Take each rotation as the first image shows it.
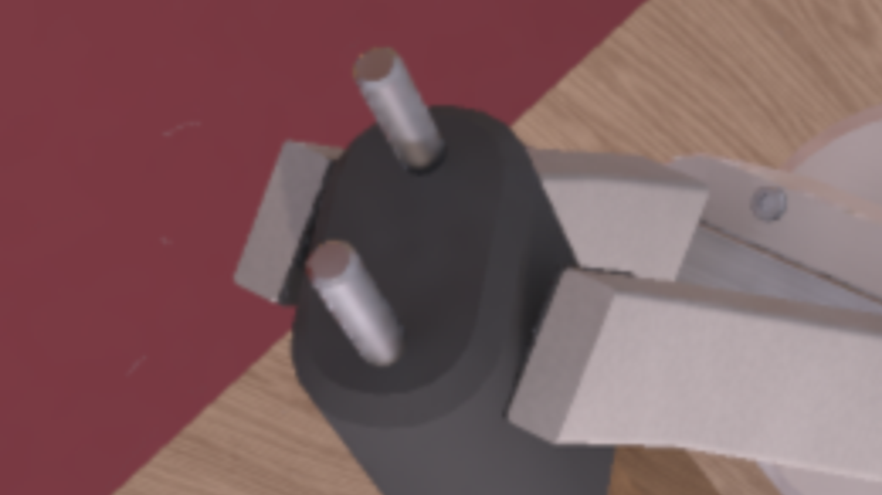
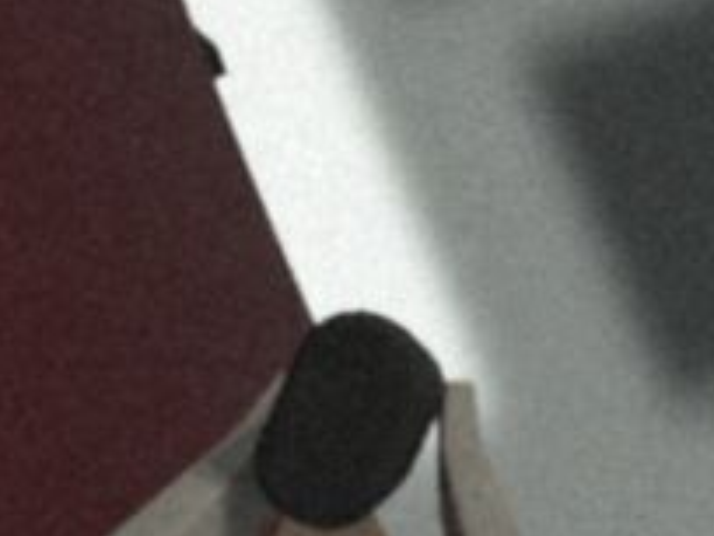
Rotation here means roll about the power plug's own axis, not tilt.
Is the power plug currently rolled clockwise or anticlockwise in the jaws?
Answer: Anticlockwise
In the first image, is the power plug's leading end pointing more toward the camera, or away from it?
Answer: Toward
